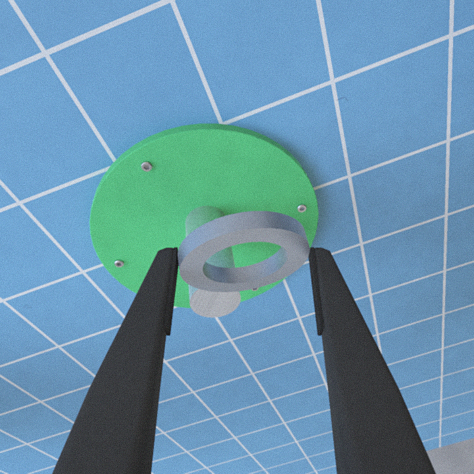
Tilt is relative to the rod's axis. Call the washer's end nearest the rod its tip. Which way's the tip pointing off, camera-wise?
Toward the camera.
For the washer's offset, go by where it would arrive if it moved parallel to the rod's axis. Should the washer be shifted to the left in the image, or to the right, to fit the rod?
It should be shifted to the left.
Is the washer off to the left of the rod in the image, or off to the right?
It's off to the right.
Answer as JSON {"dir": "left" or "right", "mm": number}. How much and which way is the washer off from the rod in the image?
{"dir": "right", "mm": 11}
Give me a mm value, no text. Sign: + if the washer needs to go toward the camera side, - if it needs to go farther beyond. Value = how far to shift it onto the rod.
-32
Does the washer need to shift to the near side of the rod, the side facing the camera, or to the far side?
far
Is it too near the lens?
Yes
